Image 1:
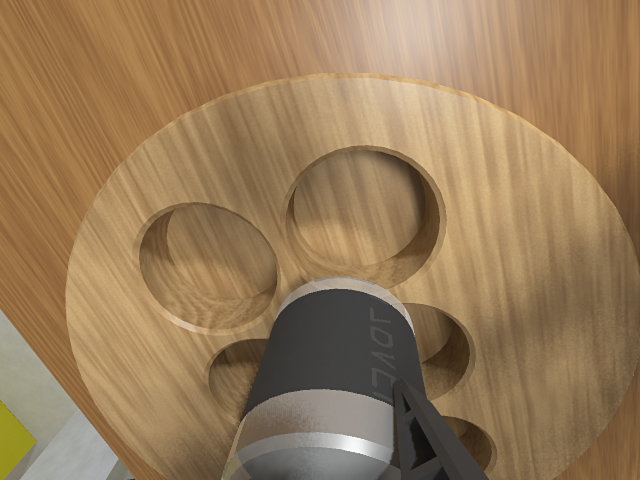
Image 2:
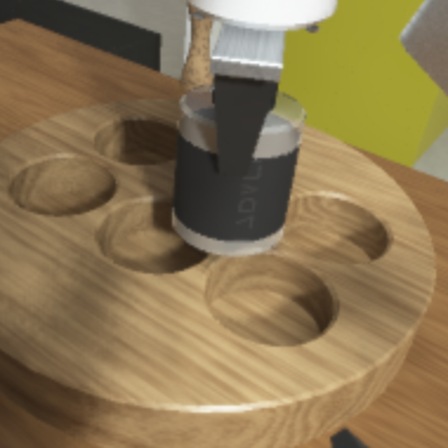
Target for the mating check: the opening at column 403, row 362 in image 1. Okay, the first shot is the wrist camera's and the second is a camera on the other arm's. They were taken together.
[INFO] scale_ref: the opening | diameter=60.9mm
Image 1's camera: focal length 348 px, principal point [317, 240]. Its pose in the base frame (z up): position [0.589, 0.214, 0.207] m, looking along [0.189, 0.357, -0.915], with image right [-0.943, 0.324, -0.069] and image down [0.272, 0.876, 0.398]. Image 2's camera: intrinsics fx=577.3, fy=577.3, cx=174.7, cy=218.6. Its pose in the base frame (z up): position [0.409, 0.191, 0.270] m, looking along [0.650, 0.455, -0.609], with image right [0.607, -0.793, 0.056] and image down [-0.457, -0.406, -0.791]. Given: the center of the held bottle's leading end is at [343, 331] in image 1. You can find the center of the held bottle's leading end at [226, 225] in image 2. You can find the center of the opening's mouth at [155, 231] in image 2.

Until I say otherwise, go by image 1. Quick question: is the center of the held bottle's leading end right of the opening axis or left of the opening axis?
left

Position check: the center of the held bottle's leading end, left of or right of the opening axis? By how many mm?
left, 24.4 mm

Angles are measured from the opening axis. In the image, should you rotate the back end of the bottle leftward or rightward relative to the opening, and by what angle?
Rightward, 3°

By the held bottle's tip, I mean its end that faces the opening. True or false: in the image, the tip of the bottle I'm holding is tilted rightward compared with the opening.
True

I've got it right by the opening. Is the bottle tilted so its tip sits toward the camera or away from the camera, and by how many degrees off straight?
Tip toward the camera, 3°

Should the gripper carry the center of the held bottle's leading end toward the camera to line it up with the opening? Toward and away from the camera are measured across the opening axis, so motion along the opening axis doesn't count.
no
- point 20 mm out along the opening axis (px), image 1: [410, 396]
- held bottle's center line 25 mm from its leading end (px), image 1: [339, 379]
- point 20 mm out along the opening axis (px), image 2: [157, 201]
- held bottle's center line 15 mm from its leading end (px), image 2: [230, 200]
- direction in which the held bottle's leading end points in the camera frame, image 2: [-0.06, 0.84, 0.55]
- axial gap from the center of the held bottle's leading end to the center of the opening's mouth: 8.8 mm
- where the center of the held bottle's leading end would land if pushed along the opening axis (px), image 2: [224, 238]
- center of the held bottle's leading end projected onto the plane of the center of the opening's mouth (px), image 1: [343, 318]

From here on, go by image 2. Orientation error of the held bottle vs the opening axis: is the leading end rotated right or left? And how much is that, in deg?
0°
